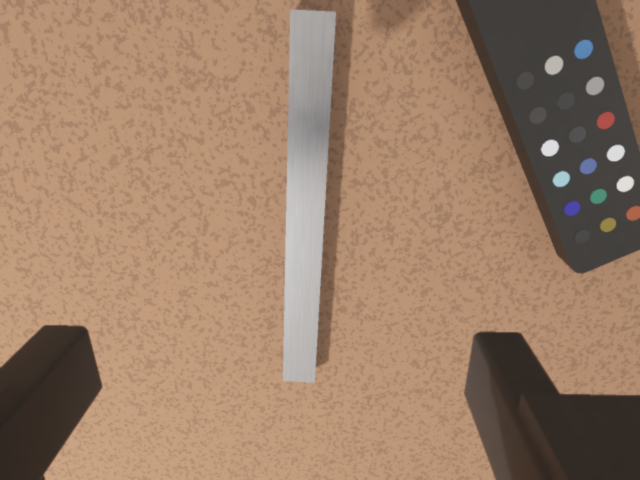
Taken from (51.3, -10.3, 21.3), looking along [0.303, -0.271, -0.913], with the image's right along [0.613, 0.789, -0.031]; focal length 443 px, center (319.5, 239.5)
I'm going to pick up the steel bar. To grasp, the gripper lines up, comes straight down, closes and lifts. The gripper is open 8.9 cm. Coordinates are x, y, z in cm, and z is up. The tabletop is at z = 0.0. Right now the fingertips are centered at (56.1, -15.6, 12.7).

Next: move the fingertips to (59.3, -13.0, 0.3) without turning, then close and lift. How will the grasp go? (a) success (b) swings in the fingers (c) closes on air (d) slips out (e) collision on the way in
e

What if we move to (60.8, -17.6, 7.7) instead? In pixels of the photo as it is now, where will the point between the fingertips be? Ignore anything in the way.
(332, 376)

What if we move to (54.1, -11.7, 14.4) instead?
(370, 240)

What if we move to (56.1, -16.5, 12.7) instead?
(251, 375)

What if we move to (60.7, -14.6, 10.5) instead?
(407, 393)
